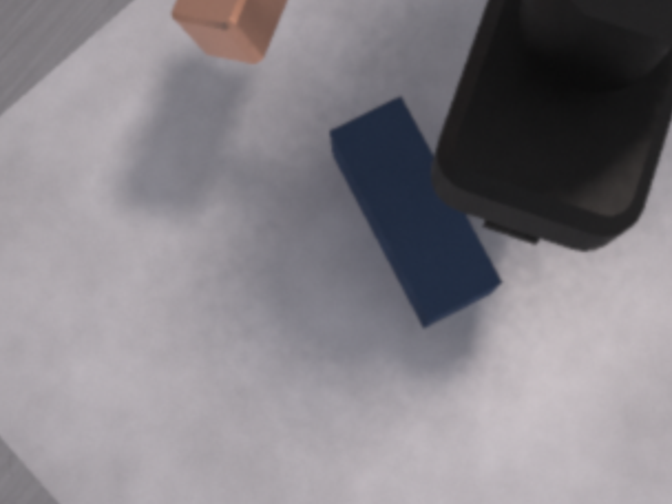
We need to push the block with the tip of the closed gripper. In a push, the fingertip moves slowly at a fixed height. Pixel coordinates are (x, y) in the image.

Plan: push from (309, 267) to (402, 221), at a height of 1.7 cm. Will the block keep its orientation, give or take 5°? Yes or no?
Yes
